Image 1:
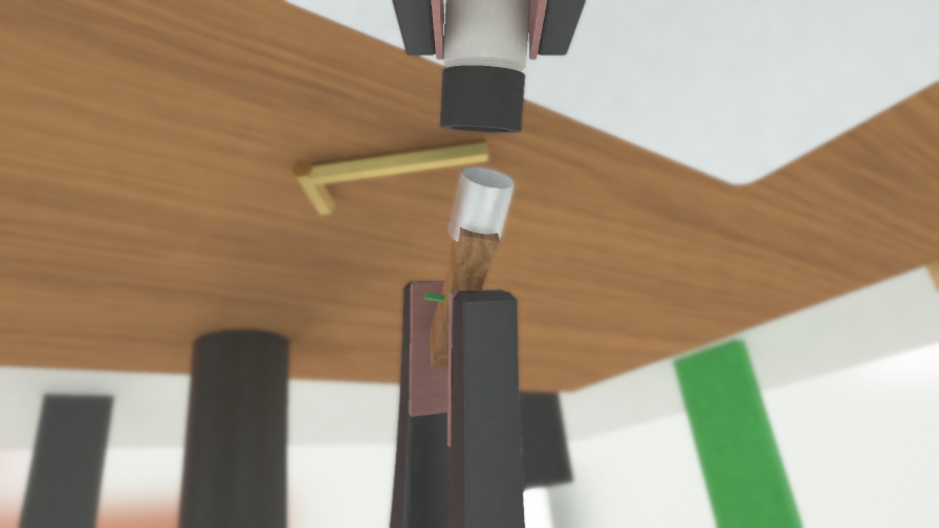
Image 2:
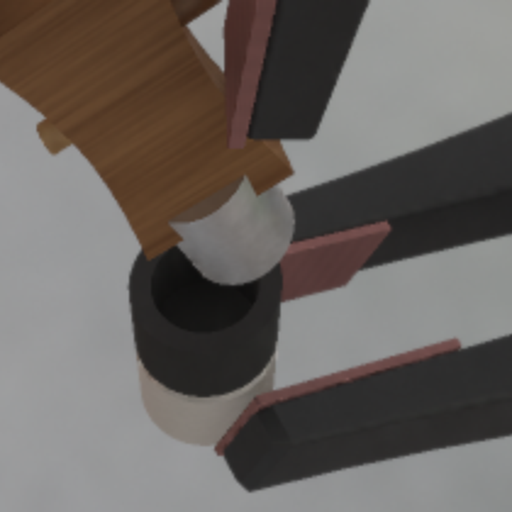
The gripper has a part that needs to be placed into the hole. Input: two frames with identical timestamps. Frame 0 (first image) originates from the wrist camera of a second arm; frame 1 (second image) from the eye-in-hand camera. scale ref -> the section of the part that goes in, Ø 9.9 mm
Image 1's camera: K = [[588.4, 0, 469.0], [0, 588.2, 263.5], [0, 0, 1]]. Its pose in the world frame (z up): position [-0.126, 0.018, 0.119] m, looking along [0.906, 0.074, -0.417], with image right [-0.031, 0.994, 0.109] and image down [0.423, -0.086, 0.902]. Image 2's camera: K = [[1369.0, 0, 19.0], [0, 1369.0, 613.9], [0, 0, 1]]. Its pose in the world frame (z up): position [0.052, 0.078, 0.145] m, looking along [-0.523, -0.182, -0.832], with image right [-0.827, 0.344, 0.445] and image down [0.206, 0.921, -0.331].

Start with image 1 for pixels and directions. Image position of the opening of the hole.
(480, 129)
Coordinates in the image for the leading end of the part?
(488, 177)
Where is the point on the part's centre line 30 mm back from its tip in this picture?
(454, 314)
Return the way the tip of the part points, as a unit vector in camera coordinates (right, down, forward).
[0.21, -0.86, -0.47]
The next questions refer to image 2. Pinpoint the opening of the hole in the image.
(205, 283)
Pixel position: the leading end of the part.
(243, 236)
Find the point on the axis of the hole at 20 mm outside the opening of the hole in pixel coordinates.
(202, 162)
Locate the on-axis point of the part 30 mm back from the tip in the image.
(96, 40)
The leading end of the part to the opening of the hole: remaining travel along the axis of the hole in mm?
8.6 mm
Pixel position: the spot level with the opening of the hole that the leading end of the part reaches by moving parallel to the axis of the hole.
(242, 284)
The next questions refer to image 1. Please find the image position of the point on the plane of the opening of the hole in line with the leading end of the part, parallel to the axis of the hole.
(491, 128)
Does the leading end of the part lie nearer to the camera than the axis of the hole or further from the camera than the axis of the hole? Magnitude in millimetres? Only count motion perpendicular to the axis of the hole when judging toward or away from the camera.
nearer, 3.1 mm
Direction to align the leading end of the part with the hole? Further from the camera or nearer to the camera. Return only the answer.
further
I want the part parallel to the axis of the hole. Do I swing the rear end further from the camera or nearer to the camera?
nearer
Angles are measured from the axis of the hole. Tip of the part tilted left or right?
Right
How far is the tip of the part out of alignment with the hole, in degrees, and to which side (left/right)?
9 degrees, right
